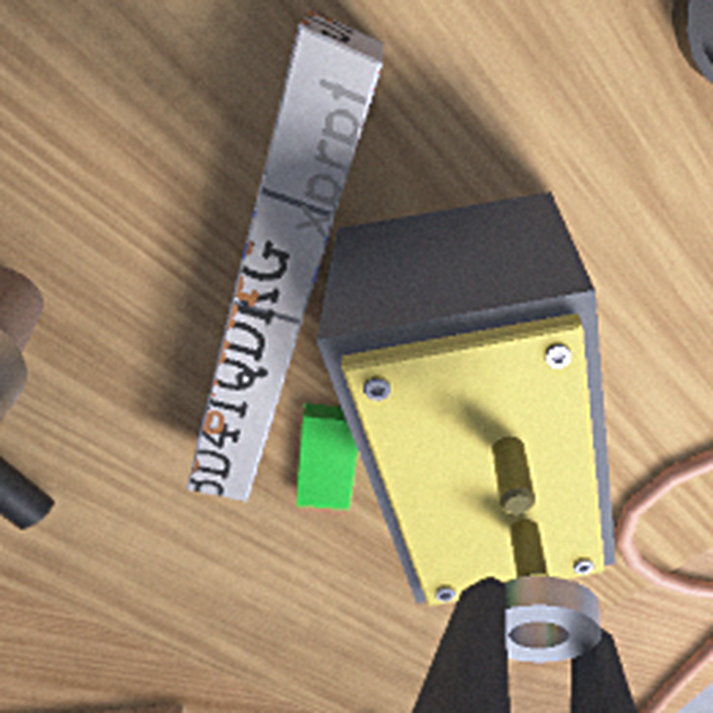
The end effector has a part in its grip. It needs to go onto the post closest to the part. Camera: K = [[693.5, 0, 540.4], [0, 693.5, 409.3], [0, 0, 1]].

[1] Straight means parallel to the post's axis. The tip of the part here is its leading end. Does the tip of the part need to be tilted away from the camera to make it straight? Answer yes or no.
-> yes
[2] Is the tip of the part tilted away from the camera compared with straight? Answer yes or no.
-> no
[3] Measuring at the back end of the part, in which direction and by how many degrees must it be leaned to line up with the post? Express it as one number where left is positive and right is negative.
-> -10°
